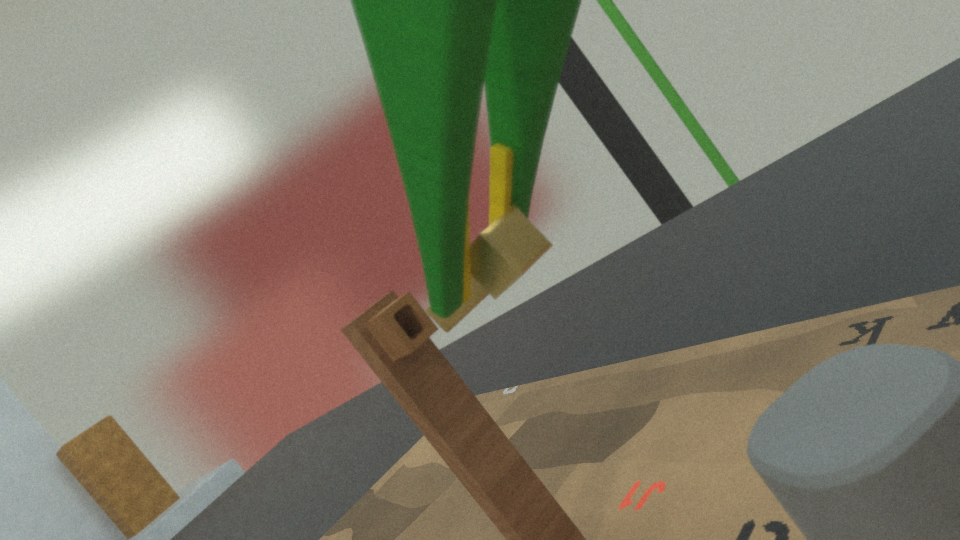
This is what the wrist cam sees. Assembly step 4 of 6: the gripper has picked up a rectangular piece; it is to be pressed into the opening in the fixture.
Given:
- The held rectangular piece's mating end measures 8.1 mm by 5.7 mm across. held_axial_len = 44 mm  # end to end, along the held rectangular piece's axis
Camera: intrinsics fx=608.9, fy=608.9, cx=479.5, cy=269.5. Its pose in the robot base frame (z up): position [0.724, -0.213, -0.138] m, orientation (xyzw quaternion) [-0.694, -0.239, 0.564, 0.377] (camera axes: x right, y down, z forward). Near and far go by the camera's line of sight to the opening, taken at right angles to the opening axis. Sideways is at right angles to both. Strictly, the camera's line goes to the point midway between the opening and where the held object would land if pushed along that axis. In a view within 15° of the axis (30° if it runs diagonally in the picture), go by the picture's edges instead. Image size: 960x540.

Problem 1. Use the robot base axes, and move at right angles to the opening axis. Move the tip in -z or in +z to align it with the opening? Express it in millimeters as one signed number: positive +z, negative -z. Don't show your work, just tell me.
3.1
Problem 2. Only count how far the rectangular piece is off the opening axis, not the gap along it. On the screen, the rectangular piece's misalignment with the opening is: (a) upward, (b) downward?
(b) downward
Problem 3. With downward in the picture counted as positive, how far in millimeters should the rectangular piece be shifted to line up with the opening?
-2.6 mm
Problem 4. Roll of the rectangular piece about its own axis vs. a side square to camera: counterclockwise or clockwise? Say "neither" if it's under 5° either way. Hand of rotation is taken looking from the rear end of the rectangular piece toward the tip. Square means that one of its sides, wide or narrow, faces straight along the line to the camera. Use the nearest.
neither
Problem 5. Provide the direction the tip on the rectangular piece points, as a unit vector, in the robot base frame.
[-0.93, -0.33, -0.15]
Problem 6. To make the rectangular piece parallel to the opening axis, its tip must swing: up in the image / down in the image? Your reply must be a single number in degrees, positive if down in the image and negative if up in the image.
-9
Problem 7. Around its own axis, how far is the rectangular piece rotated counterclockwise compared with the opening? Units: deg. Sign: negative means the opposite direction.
2
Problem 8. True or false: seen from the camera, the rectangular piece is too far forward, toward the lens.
False
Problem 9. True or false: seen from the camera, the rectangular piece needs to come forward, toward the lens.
True
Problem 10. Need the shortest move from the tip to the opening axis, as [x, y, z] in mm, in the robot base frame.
[0.7, -2.2, 3.1]
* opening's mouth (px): [410, 321]
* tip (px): [442, 315]
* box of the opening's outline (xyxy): [392, 302, 427, 341]
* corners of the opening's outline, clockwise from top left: [392, 315], [408, 302], [427, 327], [411, 341]
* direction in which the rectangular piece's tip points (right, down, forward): [-0.39, 0.41, 0.83]
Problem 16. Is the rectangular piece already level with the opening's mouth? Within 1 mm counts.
no
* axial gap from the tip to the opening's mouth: 12.4 mm
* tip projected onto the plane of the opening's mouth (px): [423, 325]
